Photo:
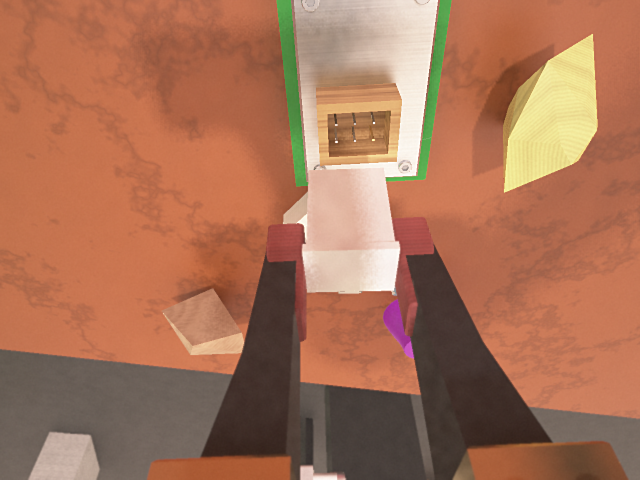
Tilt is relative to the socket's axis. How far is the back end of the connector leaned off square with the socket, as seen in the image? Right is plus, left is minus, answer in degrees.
-3°
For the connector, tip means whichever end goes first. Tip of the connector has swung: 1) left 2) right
2
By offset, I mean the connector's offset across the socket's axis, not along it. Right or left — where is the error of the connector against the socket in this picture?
Left
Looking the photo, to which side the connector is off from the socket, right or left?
Left
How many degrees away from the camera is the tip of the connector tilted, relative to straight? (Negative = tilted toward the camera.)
-6°
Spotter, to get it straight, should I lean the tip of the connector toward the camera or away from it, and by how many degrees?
Away from the camera, 6°
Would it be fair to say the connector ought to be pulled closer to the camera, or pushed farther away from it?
pushed
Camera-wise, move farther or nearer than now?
Farther
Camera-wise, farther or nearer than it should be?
Nearer
